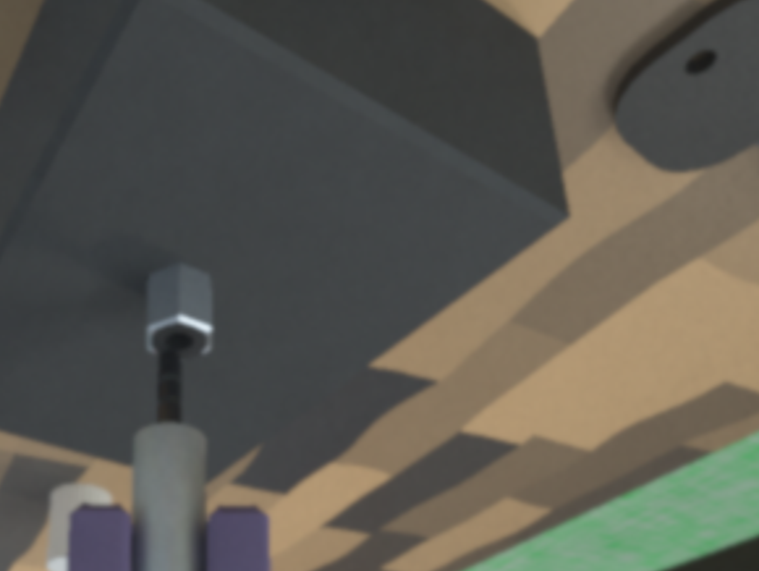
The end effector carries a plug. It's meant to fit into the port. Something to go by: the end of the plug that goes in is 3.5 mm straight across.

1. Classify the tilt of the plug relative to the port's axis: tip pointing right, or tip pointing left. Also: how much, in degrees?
0 degrees
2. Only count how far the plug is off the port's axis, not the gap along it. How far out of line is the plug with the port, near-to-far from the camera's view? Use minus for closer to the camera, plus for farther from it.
+3.1 mm
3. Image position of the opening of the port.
(179, 341)
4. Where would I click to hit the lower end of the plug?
(170, 355)
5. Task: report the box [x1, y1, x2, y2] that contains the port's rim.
[164, 332, 193, 350]
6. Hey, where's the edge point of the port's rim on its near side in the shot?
(179, 332)
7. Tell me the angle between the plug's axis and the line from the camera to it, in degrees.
55 degrees
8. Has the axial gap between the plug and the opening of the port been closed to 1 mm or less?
yes
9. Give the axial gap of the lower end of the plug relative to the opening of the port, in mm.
0.2 mm
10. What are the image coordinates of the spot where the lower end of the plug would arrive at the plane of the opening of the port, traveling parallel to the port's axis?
(170, 354)
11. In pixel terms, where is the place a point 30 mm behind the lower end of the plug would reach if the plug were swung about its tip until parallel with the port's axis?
(167, 548)
